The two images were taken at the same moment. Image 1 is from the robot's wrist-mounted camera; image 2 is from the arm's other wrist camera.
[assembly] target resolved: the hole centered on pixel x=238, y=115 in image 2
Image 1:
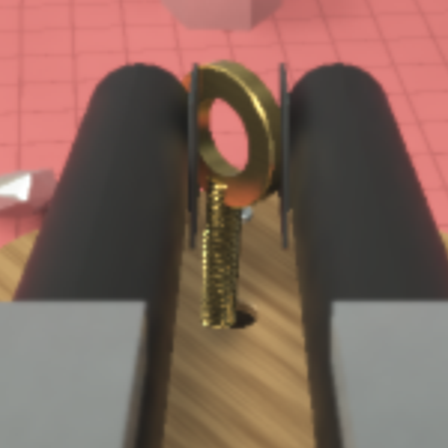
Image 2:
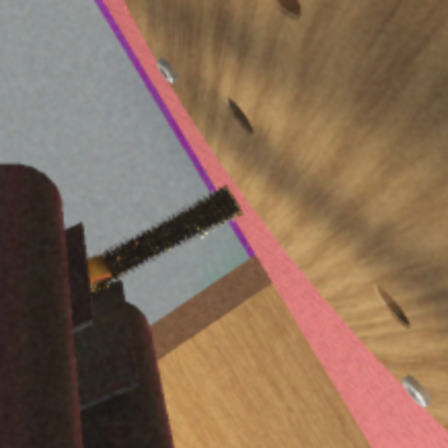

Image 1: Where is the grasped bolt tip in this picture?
[218, 319]
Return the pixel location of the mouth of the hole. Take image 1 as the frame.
[237, 313]
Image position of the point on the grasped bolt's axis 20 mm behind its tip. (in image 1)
[225, 193]
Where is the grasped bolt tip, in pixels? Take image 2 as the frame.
[234, 199]
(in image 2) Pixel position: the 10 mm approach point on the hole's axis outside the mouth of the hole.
[182, 153]
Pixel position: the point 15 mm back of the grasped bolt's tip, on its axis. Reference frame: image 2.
[135, 251]
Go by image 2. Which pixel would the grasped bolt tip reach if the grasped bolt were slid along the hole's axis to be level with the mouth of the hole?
[291, 161]
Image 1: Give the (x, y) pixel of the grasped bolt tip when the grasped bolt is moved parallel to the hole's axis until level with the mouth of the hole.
[217, 369]
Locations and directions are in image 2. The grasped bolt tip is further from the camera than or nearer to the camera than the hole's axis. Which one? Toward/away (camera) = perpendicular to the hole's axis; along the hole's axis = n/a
Nearer
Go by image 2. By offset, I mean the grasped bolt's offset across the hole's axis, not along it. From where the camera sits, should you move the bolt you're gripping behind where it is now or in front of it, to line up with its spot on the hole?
Behind
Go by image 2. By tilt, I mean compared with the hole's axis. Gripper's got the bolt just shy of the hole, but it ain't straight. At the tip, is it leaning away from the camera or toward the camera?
Toward
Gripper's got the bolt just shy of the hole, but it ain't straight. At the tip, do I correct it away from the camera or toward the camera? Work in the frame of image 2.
Away
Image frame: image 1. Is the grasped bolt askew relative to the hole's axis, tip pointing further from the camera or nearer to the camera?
Nearer
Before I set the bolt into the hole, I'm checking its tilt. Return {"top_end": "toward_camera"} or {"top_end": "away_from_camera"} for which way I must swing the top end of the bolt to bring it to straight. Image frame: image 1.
{"top_end": "toward_camera"}
